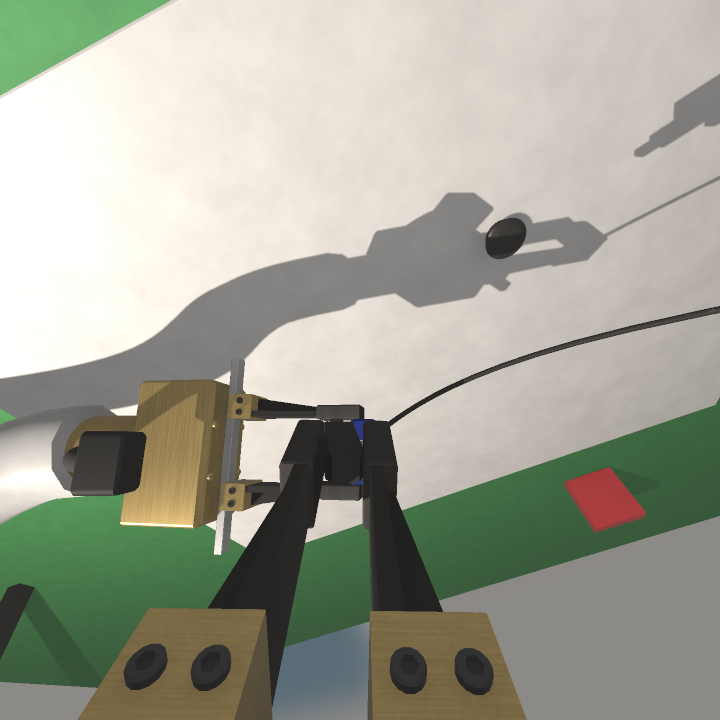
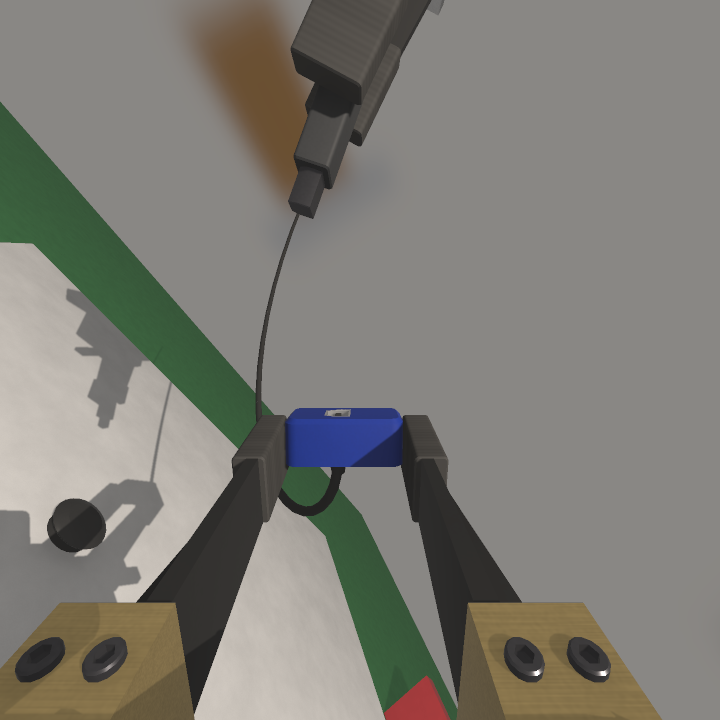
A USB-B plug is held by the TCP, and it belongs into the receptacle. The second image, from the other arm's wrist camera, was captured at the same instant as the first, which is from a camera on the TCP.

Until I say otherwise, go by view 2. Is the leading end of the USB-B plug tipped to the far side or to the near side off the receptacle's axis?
near side

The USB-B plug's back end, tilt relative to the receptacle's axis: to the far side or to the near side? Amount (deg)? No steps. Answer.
5.5° to the far side
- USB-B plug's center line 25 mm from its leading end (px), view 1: [340, 443]
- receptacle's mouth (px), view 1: [363, 447]

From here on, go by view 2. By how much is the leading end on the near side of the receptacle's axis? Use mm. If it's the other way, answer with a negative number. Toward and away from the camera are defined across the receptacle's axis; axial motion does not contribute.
12.2

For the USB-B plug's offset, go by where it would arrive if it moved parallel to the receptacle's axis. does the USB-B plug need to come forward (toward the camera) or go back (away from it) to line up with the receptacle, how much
back, 12.2 mm
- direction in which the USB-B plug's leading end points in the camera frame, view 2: [-0.33, 0.94, -0.04]
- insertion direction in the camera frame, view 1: [0.00, 0.23, 0.97]
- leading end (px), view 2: [300, 210]
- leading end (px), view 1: [336, 426]

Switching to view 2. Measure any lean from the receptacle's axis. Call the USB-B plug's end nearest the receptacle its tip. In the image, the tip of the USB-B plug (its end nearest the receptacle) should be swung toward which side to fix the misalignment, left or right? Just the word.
right

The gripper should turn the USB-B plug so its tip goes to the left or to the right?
So the tip goes to the right.

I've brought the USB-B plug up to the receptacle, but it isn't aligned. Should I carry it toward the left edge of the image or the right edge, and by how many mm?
The right edge, 11.9 mm
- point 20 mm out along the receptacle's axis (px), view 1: [363, 447]
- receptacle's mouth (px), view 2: [337, 413]
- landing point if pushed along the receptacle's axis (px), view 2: [303, 423]
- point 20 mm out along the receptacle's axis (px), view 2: [337, 359]
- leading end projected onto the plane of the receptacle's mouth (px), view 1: [342, 430]
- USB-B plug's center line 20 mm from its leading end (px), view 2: [321, 151]
